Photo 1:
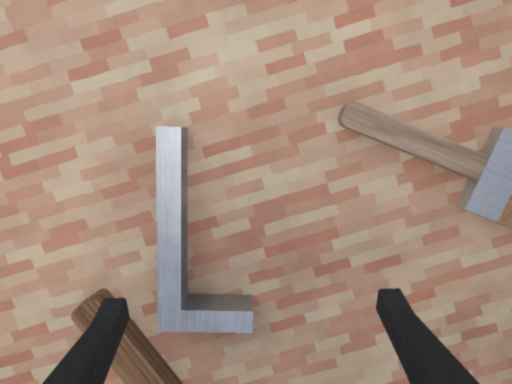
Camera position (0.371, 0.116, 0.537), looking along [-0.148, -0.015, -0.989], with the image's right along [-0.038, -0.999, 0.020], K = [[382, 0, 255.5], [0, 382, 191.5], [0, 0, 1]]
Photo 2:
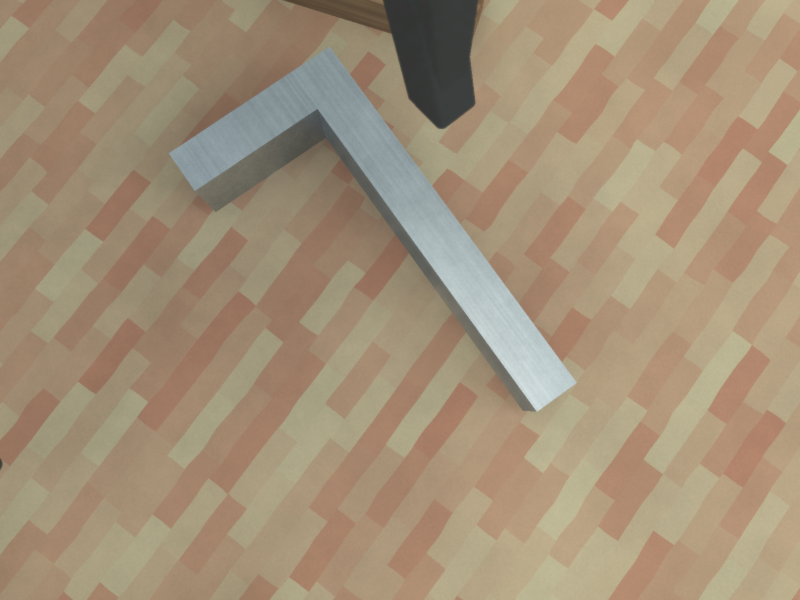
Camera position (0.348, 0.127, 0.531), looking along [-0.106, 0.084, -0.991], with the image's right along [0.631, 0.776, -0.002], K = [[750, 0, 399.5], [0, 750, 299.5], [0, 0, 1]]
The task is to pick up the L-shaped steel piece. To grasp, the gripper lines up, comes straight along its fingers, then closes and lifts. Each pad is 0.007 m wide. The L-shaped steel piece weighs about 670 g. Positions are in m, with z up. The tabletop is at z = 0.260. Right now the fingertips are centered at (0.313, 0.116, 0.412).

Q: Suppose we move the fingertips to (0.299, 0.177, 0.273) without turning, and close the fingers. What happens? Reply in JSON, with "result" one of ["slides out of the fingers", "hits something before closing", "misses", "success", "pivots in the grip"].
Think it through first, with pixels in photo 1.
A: Open fingertips: (104, 242) and (226, 238)
Their height above the table: 0.013 m
Way in: clear.
The fingers overlap it by 0.017 m from their tips.
Width at the pads: 0.015 m
Once gripped, the pads press on it head-on.
Weight: about 670 g
Center of mass: (185, 250)
The pads can hold that.
Answer: {"result": "success"}

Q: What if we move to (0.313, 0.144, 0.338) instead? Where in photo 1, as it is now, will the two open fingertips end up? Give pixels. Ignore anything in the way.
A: (118, 248) and (279, 243)

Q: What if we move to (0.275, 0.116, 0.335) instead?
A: (177, 309) and (331, 304)

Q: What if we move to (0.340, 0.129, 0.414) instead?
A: (78, 233) and (339, 225)

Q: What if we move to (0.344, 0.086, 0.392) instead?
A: (216, 204) and (437, 197)
